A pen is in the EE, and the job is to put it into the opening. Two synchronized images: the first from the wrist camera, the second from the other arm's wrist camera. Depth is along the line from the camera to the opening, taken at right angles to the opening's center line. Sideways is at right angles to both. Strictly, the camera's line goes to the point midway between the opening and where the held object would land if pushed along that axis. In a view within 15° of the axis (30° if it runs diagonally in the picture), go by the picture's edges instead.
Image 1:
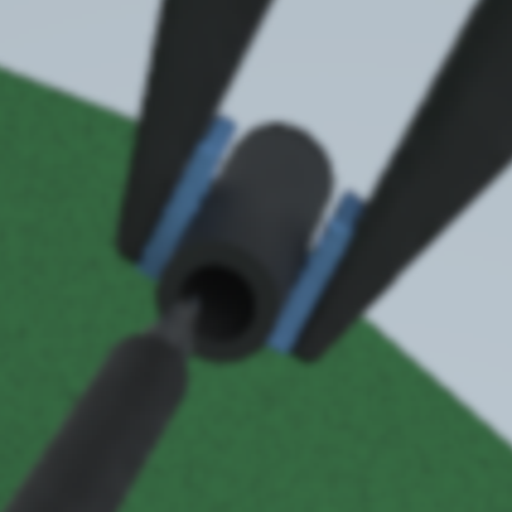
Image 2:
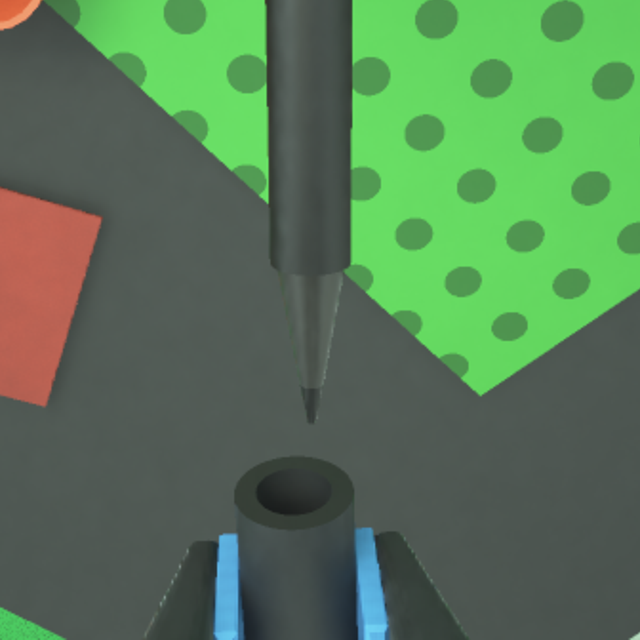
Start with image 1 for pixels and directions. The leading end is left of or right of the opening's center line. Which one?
Left

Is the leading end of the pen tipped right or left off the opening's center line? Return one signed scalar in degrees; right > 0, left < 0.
2

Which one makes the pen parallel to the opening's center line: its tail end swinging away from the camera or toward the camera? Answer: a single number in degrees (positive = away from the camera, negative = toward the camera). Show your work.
Leading end at (194, 299)
30 mm back along its center line: (105, 441)
If it were straight, that would be at (123, 433)
The difference has a component of 15.7 px away from the camera
At about 10.73 px/mm, that's 15.7 / 10.73 = 1.5 mm
Its tail end leans asin(1.5 / 30) = 3° that way, so its leading end points toward the camera
=> -3

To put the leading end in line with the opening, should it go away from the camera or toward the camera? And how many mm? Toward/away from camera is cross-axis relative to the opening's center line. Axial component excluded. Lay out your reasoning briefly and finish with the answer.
Image 1: leading end at (194, 299), opening at (217, 303)
Image 2: leading end at (311, 422), opening at (293, 490)
Let g be the gap along the axis, d the offset away from image 1's camera, and s the offset to the right in image 1
s ≈ -2.1 mm
In image 1 it looks 0.7 mm out along the axis: 0.41 g + 0.91 d + 0.01 s = 0.7
In image 2 it looks 6.3 mm out along the axis: 0.81 g + 0.58 d = 6.3
Solving: g = 10.6 mm, d = -4.0 mm
=> 4.0 mm away
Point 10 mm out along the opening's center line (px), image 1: (197, 342)
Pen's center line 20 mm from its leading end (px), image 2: (310, 228)
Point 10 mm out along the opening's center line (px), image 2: (289, 407)
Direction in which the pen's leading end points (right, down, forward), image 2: [0.02, 0.97, 0.25]
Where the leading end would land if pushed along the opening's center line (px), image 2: (315, 513)
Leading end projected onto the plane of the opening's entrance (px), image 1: (215, 259)
